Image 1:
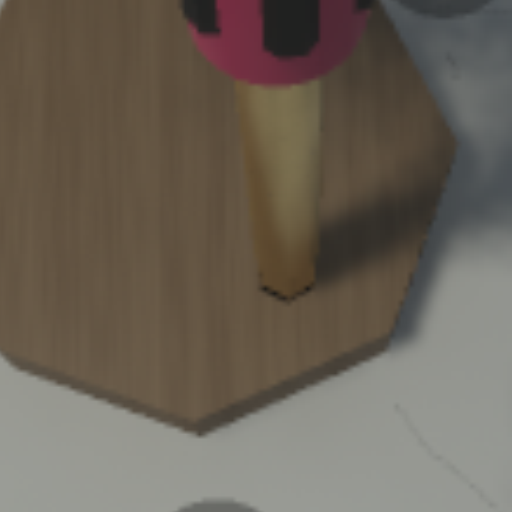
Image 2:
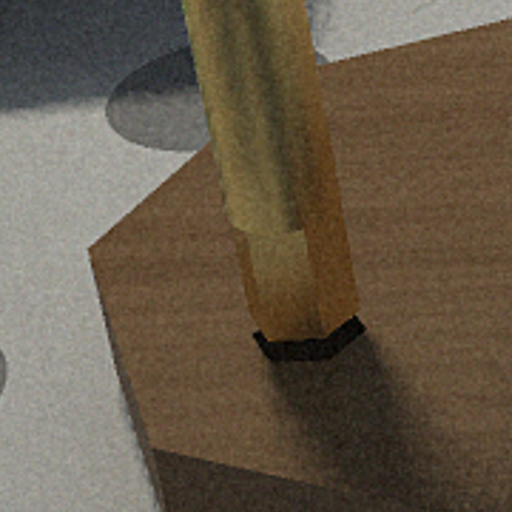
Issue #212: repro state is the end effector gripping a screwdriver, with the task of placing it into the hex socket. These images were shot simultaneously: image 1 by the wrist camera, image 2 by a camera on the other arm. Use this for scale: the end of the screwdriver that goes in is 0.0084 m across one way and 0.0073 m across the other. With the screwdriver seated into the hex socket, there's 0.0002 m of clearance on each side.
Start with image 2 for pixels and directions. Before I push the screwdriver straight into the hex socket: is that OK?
Yes. It's lined up and straight, so push it straight in.

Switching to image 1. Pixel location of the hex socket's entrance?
(287, 272)

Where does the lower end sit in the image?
(287, 269)

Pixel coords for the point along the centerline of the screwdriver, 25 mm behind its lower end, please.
(284, 208)

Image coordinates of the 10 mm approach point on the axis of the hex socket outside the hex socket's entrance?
(286, 250)

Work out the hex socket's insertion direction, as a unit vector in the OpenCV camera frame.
[-0.02, 0.26, 0.97]

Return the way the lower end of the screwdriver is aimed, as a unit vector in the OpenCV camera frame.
[-0.02, 0.26, 0.97]

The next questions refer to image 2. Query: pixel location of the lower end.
(306, 317)

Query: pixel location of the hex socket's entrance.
(309, 332)

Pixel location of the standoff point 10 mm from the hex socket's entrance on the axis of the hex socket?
(286, 219)

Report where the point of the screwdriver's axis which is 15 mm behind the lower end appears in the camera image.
(272, 144)

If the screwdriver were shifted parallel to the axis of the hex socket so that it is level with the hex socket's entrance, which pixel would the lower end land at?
(309, 332)

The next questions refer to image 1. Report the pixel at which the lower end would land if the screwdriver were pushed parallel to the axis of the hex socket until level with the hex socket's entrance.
(287, 272)
